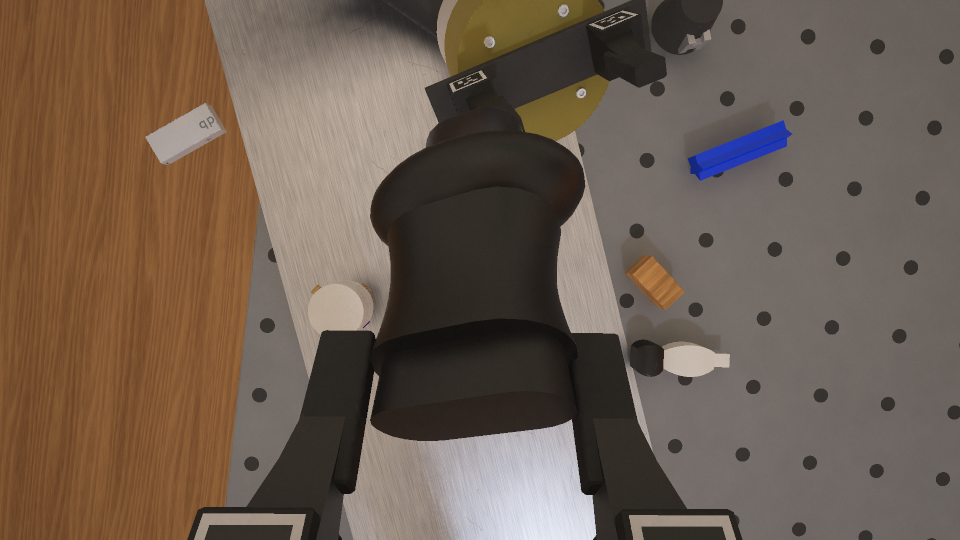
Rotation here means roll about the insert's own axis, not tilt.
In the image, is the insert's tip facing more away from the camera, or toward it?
away
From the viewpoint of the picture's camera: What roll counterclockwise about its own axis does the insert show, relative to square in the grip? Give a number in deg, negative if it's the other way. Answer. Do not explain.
23
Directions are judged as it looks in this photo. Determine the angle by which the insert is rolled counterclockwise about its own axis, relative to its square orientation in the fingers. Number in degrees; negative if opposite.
23
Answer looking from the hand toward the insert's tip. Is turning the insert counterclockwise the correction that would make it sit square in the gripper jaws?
no
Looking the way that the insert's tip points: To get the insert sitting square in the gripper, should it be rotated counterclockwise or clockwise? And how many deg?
clockwise, 23°
